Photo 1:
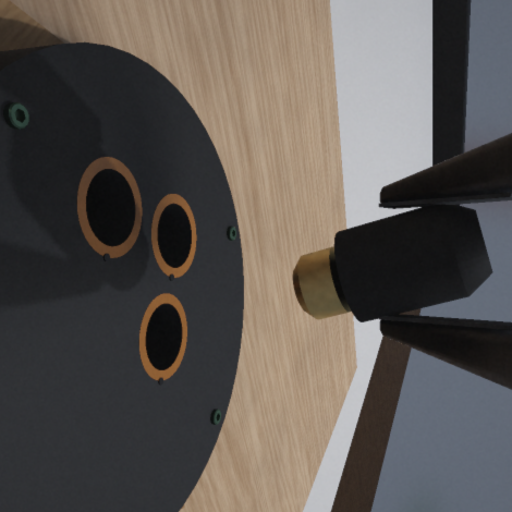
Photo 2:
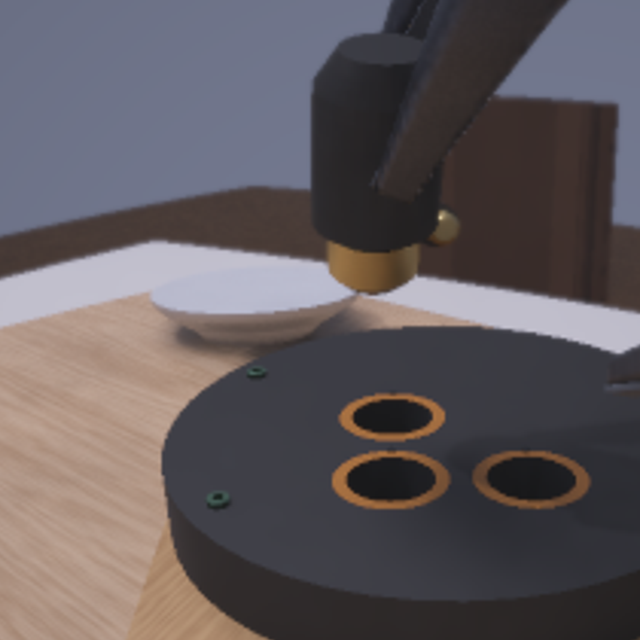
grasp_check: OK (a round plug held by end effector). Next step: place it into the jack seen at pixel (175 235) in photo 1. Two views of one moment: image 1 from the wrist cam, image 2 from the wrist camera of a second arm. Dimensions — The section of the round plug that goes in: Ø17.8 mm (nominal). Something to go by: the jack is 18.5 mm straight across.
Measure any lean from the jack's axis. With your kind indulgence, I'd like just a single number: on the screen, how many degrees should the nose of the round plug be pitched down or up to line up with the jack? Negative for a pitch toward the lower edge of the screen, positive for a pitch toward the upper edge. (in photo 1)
+14.9°

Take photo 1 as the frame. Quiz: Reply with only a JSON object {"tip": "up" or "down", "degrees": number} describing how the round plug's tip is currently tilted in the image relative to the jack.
{"tip": "down", "degrees": 14.9}

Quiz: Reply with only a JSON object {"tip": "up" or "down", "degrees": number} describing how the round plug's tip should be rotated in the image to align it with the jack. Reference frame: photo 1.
{"tip": "up", "degrees": 14.9}

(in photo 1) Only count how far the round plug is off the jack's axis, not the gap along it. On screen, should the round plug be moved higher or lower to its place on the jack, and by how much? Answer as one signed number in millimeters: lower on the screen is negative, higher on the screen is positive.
+15 mm

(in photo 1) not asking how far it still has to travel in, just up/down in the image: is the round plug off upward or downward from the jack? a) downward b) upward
a

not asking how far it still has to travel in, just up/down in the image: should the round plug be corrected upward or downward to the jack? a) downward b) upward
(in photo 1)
b
